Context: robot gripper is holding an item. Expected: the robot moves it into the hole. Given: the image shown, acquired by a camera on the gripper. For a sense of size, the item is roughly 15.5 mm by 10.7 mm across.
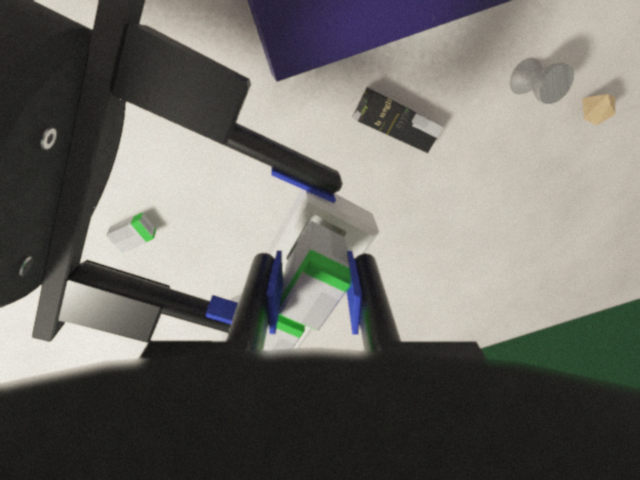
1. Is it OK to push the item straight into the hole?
Yes. It's lined up and straight, so guide it straight in.
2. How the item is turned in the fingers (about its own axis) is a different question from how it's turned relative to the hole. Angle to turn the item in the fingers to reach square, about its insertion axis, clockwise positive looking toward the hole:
-28°
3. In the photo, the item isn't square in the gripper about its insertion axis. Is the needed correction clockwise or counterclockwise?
Counterclockwise
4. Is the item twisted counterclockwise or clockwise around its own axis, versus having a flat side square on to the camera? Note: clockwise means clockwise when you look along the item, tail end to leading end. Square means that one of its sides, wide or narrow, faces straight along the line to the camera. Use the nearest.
clockwise
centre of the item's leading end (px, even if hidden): (315, 250)
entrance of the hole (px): (315, 245)
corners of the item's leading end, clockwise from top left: (312, 222), (343, 237), (317, 277), (288, 263)
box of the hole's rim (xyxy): [284, 213, 347, 275]
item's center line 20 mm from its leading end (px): (314, 292)
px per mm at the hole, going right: 3.5
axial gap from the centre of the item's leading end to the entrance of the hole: 3.0 mm
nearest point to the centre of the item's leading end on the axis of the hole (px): (315, 250)
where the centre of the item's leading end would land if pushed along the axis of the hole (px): (315, 245)
